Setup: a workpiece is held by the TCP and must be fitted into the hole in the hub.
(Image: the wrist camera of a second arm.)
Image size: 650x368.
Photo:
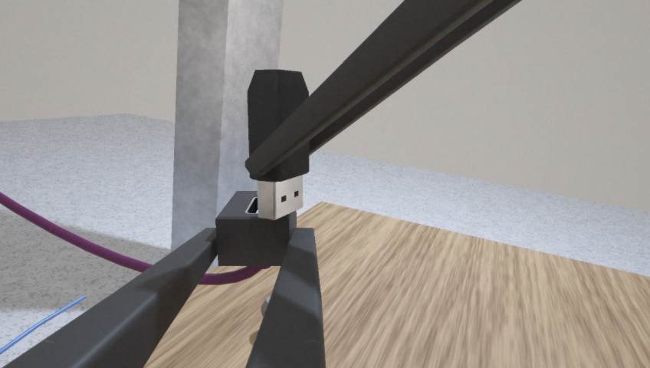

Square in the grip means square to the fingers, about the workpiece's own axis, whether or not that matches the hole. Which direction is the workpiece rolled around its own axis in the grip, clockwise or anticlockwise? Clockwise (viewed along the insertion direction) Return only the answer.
Clockwise
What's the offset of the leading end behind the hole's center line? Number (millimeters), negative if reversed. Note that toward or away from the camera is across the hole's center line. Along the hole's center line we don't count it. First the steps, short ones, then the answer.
Leading end at (281, 212), hole at (261, 204)
Gap along the axis ≈ 1.1 mm
Pushed straight in, it lands at (281, 215)
Its miss has a component of 11.8 px toward the viewer
Scale that way ≈ 0.94 px/mm
Offset = 11.8 / 0.94 = 12.6 mm
Final answer: -12.6
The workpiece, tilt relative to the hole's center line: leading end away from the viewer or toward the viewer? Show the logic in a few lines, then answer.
If it were straight, the workpiece would be seen about 72° from end-on
It's seen about 75° from end-on
Its rear end leans 75 - 72 = 3° away from the viewer, so its leading end points toward the viewer
Final answer: Toward
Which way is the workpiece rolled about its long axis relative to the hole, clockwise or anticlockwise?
Clockwise
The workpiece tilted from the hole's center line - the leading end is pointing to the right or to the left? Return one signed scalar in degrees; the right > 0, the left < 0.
-1
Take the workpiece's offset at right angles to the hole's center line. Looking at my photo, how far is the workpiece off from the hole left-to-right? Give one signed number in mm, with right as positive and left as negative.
+6.2 mm
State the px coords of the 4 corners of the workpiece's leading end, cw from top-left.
(256, 217), (286, 205), (304, 207), (275, 220)
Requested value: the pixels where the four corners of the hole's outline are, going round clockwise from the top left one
(255, 197), (275, 197), (268, 213), (246, 213)
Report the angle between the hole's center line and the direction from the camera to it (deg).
73°
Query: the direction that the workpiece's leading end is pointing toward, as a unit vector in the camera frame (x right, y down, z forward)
[0.00, 0.98, 0.19]
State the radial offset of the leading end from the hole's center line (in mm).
14.0 mm
